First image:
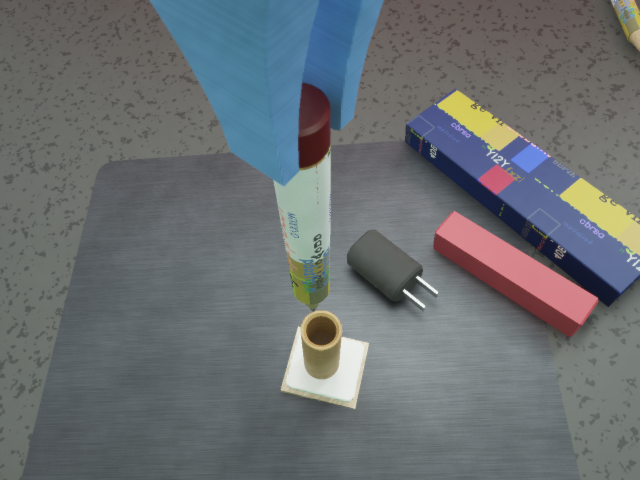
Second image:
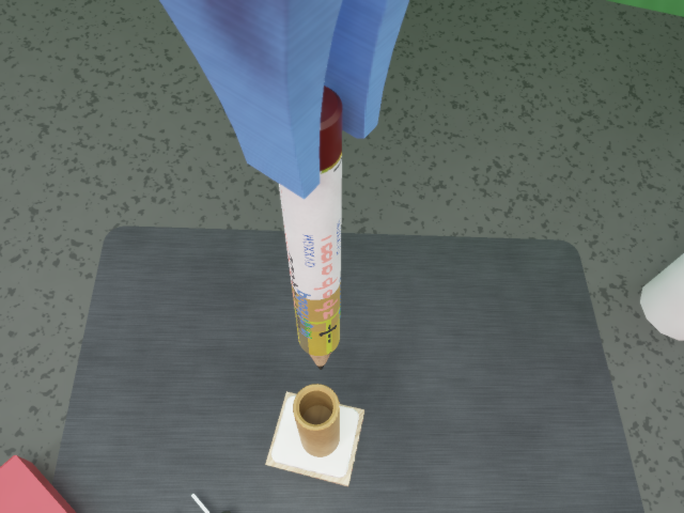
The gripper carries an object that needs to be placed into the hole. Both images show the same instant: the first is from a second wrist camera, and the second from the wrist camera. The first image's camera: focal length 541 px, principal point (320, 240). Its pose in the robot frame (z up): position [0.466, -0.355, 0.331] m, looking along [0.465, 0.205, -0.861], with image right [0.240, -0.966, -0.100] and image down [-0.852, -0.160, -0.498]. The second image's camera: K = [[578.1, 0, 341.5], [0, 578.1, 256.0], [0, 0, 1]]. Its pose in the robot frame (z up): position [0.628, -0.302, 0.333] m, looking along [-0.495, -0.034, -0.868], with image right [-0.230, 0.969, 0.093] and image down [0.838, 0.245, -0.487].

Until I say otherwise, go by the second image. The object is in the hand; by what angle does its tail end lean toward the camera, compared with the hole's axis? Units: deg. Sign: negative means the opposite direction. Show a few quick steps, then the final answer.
If it were straight, the object would be seen about 20° from end-on
It's seen about 23° from end-on
Its tail end leans 23 - 20 = 3° away from the camera, so its leading end points toward the camera
Final answer: -3
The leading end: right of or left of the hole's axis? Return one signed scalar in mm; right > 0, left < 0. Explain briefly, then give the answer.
Leading end at (320, 368), hole at (316, 406)
Gap along the axis ≈ 39.6 mm
Pushed straight in, it lands at (323, 397)
Its miss has a component of 8.6 px right
Scale that way ≈ 2.15 px/mm
Offset = 8.6 / 2.15 = 4.0 mm
Final answer: 4.0
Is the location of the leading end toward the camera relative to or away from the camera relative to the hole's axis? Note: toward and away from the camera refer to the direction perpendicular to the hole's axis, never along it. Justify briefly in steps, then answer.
The second image: leading end at (320, 368), hole at (316, 406)
The first image: leading end at (313, 309), hole at (321, 329)
Let g be the gap along the axis, d the offset away from the second image's camera, and s the offset to the right in the second image
s ≈ 4.0 mm
In the second image it looks 14.8 mm out along the axis: 0.28 g + 0.96 d - 0.02 s = 14.8
In the first image it looks 8.9 mm out along the axis: 0.33 g - 0.94 d - 0.1 s = 8.9
Solving: g = 39.5 mm, d = 4.0 mm
Final answer: away
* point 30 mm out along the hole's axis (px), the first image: (321, 308)
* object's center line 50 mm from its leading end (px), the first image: (309, 266)
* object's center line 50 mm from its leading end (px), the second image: (317, 309)
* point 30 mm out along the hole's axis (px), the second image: (313, 386)
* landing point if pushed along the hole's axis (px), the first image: (314, 337)
